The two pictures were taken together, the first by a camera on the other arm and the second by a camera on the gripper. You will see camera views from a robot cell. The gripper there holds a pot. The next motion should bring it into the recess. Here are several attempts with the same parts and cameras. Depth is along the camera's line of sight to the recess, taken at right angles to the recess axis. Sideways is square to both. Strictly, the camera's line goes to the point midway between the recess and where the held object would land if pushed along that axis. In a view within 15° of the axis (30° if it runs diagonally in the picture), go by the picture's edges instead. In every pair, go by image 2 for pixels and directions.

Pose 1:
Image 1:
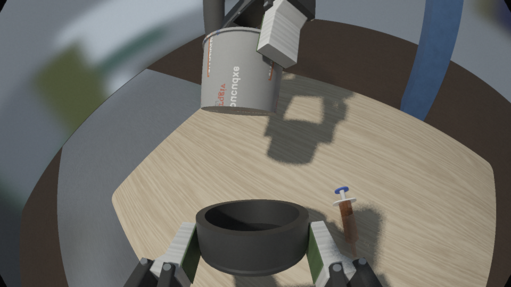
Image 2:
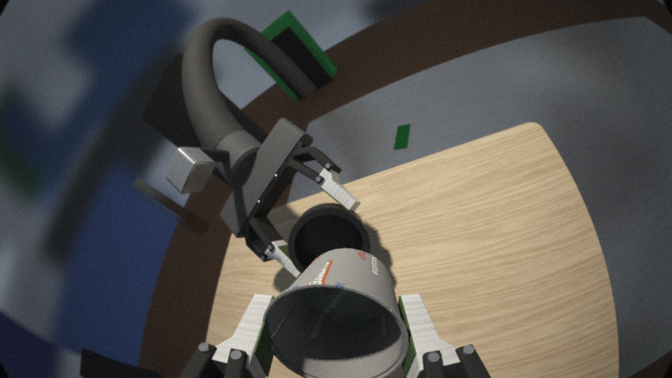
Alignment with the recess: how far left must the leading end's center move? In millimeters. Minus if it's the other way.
13.8
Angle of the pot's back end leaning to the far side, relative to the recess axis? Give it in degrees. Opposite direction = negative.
1
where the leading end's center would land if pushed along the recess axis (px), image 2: (344, 248)

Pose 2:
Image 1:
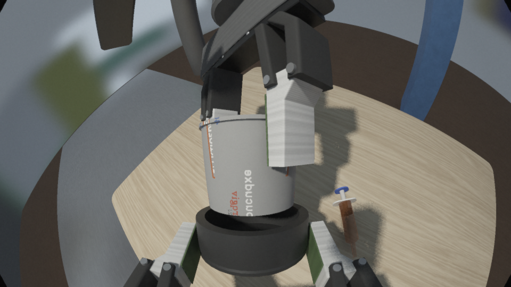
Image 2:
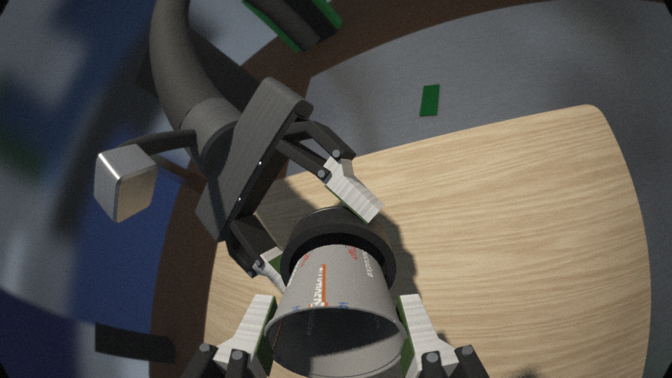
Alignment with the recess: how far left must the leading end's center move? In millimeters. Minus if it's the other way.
0.0
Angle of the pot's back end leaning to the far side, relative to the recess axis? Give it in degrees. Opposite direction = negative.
0
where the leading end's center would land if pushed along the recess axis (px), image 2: (337, 275)

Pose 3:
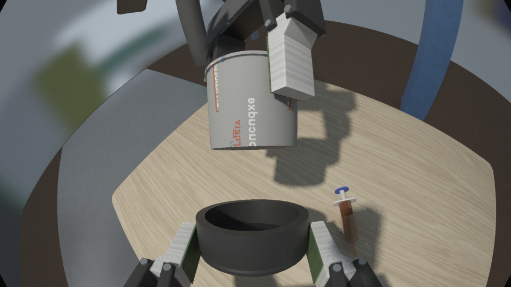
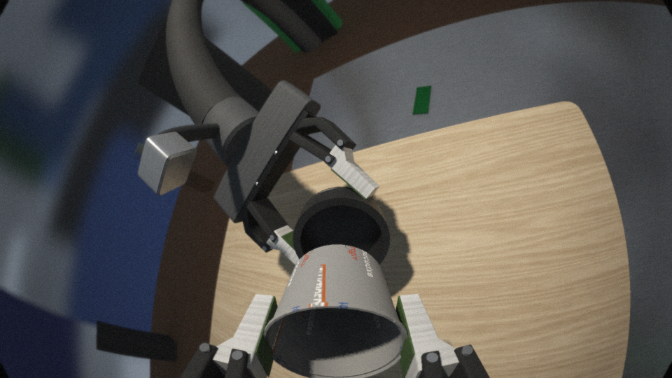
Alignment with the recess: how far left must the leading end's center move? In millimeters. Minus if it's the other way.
-1.9
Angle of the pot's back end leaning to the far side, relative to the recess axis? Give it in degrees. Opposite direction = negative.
0
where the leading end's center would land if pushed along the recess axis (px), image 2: (338, 245)

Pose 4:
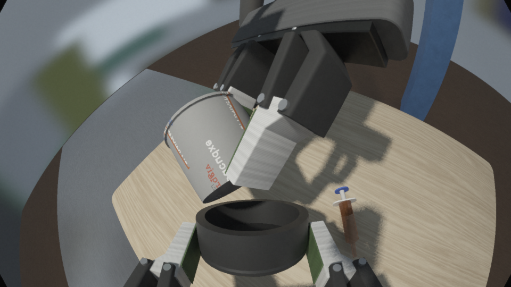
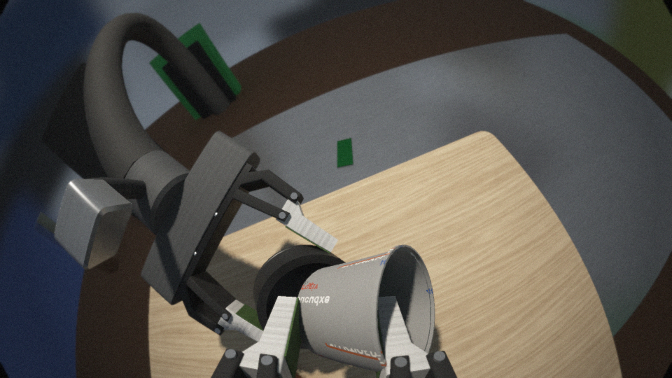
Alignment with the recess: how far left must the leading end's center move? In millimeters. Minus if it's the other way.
7.2
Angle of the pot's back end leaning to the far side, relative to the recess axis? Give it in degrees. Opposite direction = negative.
-4
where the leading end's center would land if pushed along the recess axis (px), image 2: (320, 297)

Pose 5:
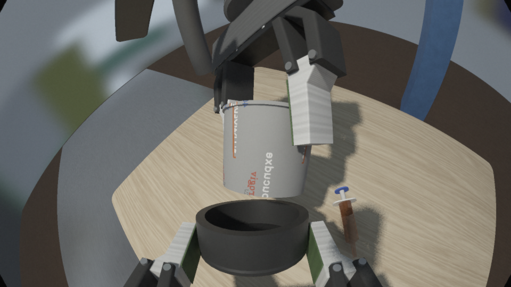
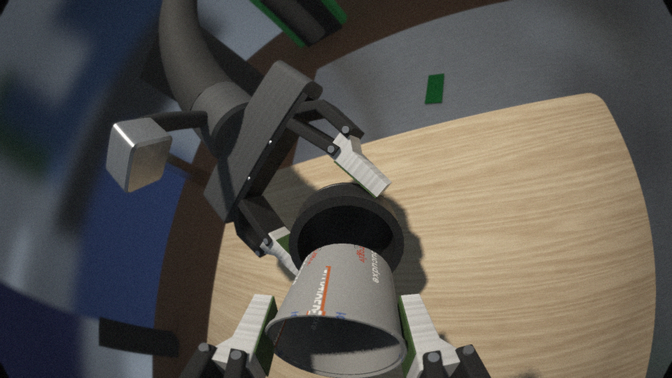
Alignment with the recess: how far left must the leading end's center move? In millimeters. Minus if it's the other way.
0.1
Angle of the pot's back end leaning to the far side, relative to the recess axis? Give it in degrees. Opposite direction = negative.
4
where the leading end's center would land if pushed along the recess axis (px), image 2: (346, 263)
